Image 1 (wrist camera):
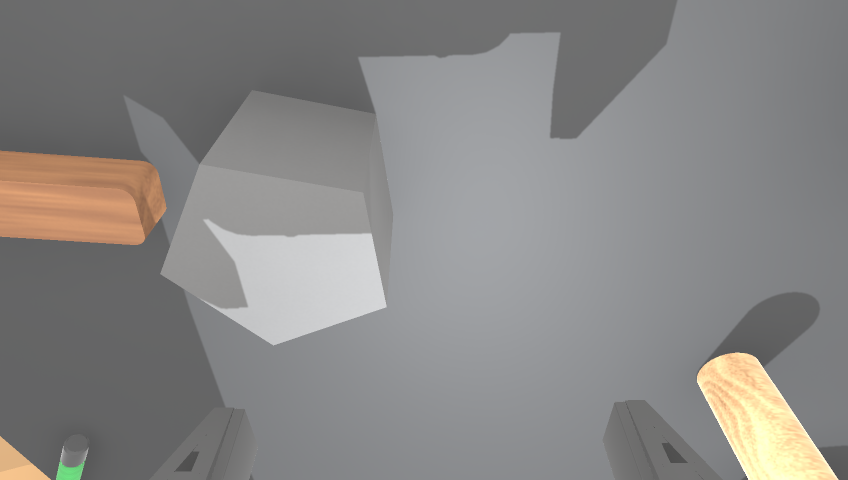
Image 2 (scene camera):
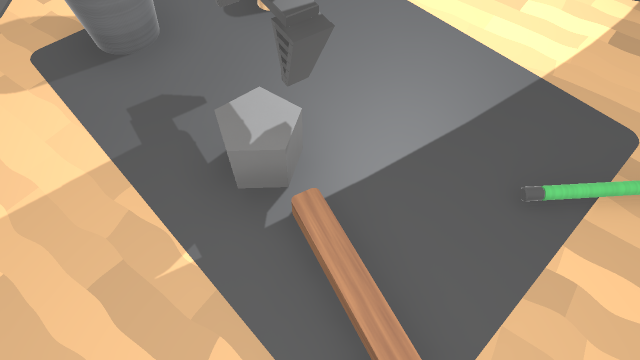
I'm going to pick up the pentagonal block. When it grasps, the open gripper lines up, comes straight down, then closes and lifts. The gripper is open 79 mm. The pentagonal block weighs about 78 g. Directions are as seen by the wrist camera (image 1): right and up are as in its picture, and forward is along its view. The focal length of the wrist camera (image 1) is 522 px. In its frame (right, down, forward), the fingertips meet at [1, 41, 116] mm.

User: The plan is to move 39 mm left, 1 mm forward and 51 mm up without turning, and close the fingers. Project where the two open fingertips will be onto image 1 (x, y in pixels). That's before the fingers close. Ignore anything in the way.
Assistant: [77, 199] and [429, 192]

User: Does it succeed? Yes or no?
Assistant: Yes
